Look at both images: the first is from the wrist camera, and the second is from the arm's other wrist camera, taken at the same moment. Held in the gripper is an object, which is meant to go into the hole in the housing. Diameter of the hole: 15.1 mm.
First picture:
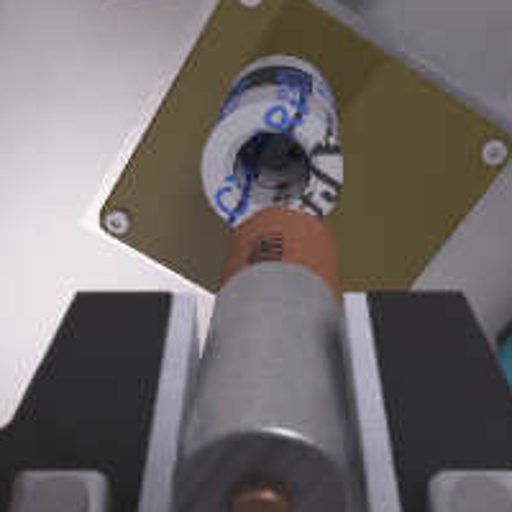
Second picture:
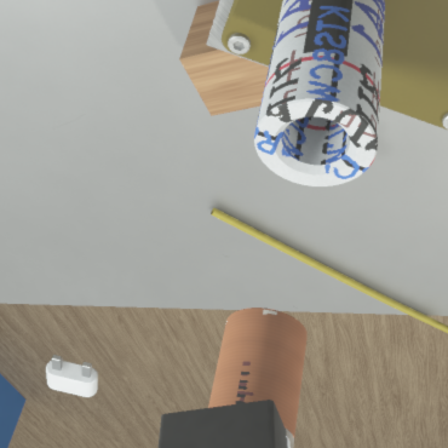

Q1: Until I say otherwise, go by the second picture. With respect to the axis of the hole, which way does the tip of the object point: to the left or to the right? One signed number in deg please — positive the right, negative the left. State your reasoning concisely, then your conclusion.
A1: Tip at x=266, y=327
10 mm back along its center line: x=257, y=380
If it were straight, that would be at x=258, y=380
The difference has a component of 0.5 px to the left
At about 6.04 px/mm, that's 0.5 / 6.04 = 0.1 mm
Its back end leans asin(0.1 / 10) = 1° that way, so its tip points to the right
So: 1

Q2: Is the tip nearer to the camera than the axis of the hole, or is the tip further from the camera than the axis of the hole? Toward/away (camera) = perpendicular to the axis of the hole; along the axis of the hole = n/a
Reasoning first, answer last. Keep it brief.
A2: The second picture: tip at x=266, y=327, hole at x=314, y=146
The first picture: tip at x=281, y=255, hole at x=271, y=172
Let g be the gap along the axis, d the offset away from the second picture's camera, and s the offset to the right in the second picture
s ≈ -4.1 mm
In the second picture it looks 32.4 mm out along the axis: 0.71 g + 0.7 d + 0.01 s = 32.4
In the first picture it looks 2.7 mm across the axis (right is positive): -0.99 d - 0.15 s = 2.7
Solving: g = 47.8 mm, d = -2.1 mm
So: Nearer
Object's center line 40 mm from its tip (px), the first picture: x=267, y=431
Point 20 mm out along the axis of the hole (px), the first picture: x=267, y=208
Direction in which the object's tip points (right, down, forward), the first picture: [0.04, -0.40, 0.92]
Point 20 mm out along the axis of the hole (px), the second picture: x=305, y=217
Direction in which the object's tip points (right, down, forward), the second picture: [0.18, -0.76, 0.62]
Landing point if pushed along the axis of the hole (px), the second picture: x=296, y=137
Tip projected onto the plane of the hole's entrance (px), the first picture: x=288, y=155

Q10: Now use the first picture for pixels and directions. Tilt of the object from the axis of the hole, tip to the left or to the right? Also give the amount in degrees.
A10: 0 deg

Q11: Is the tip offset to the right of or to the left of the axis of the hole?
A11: Right
